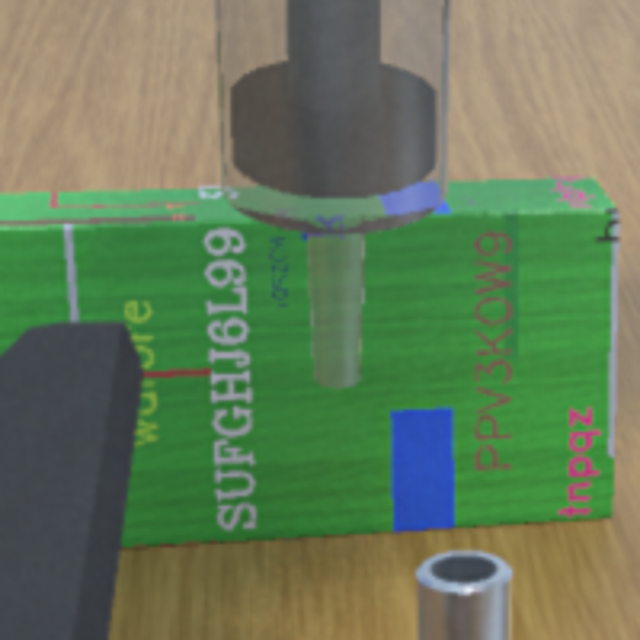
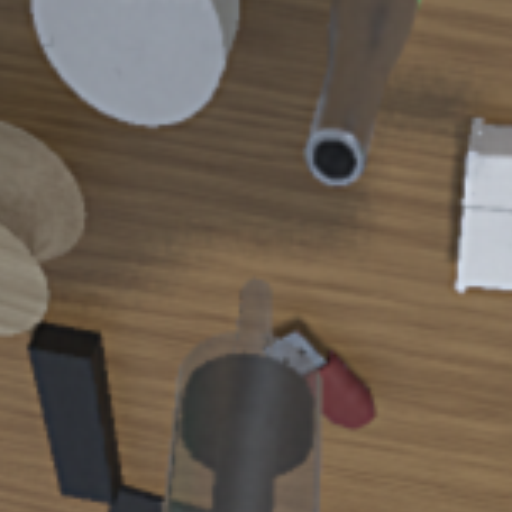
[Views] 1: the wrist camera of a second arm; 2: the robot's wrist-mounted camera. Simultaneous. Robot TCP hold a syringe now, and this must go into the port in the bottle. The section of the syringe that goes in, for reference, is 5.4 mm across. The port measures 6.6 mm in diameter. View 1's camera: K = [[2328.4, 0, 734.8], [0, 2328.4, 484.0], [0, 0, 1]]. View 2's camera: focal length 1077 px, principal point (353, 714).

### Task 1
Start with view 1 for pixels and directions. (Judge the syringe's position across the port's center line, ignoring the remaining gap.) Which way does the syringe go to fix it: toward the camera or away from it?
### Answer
Toward the camera, 7.8 mm.

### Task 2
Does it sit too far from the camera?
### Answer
Yes.

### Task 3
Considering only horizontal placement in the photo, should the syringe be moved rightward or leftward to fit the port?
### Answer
It should be moved rightward.

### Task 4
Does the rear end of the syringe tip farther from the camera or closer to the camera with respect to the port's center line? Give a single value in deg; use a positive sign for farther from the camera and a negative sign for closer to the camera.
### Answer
-8.8

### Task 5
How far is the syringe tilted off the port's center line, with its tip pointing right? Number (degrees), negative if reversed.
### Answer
-1.2
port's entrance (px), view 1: (464, 568)
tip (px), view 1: (336, 377)
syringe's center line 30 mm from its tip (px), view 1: (334, 81)
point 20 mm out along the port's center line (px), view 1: (462, 373)
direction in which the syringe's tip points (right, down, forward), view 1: [-0.08, 0.85, 0.51]
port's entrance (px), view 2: (334, 160)
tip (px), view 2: (256, 290)
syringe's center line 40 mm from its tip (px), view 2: (243, 499)
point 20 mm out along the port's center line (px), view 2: (311, 250)
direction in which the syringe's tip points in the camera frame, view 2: [0.00, -0.88, 0.48]
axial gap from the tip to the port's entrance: 16.9 mm
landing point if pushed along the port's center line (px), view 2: (277, 217)
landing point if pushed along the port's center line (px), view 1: (341, 538)
